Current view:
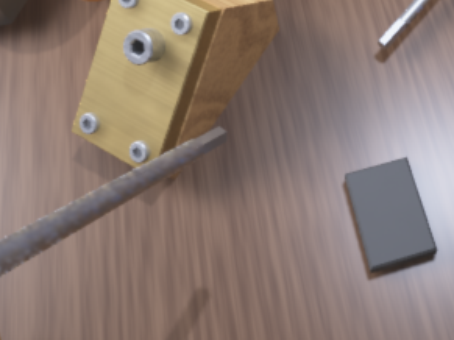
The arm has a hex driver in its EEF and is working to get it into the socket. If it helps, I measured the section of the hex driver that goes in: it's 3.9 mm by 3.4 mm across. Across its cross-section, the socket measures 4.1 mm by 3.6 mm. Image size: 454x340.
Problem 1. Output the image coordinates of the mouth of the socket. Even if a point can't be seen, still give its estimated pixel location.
[136, 48]
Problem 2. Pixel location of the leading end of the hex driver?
[219, 135]
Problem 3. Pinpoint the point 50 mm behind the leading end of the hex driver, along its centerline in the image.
[40, 235]
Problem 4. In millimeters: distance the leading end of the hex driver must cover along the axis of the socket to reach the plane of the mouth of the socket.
22.2 mm
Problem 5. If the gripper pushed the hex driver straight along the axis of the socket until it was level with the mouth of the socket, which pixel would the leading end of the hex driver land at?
[269, 109]
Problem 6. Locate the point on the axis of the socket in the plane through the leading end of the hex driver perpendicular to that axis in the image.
[71, 64]
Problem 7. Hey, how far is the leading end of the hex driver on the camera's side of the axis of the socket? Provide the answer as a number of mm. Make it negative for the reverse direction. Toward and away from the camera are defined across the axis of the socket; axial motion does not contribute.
29.0
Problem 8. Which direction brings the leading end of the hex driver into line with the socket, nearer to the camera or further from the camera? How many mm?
further, 29.0 mm
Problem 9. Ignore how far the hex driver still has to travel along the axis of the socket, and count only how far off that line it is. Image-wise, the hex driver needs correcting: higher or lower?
Higher
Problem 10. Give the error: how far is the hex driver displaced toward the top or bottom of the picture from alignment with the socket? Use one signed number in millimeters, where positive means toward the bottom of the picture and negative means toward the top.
+24.3 mm
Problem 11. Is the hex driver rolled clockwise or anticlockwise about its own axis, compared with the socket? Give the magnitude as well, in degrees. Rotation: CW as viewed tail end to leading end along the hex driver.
Can't tell exactly from this view: probably between 25.0° clockwise and 3.0° anticlockwise. A closer look or another angle would help.
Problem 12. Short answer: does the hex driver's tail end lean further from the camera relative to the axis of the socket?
no
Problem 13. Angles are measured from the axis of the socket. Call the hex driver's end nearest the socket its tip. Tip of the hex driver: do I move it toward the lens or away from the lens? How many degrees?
Toward the lens, 3.6°
